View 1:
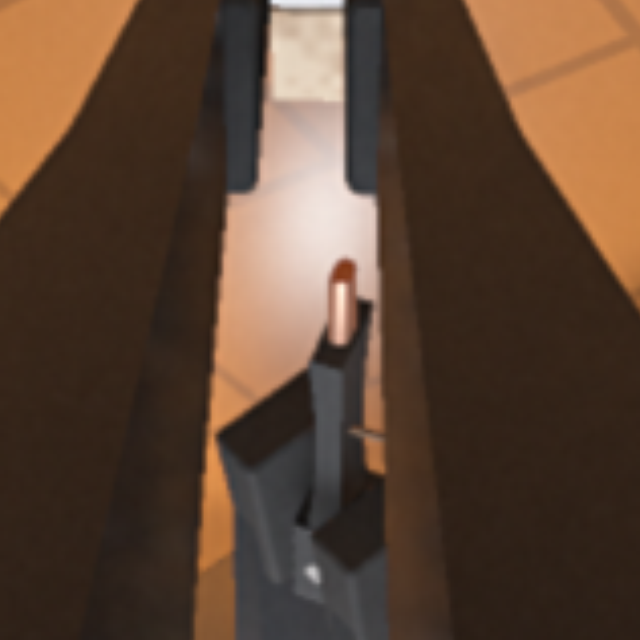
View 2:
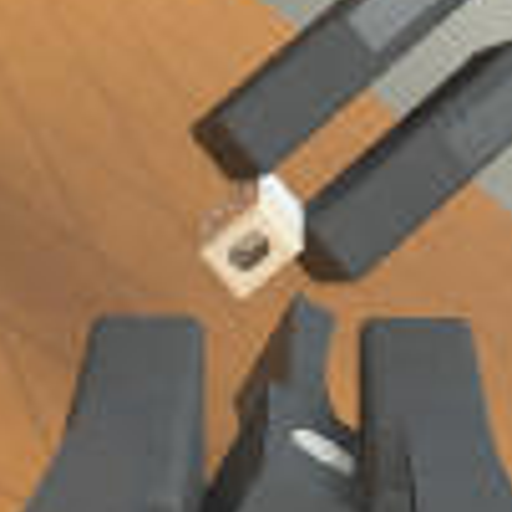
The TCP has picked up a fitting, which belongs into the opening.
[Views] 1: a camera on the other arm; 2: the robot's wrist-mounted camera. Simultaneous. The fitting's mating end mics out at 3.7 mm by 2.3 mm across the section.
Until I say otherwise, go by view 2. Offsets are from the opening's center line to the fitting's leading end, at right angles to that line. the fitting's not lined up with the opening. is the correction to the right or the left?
to the left

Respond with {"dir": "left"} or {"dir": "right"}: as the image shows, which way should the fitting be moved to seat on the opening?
{"dir": "left"}

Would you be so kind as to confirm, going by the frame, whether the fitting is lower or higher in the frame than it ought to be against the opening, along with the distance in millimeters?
Lower, 1.5 mm

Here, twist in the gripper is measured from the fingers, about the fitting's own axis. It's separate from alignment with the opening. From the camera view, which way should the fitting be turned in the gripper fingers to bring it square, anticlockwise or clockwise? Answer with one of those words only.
anticlockwise

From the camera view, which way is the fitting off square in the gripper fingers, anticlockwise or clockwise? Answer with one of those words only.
clockwise
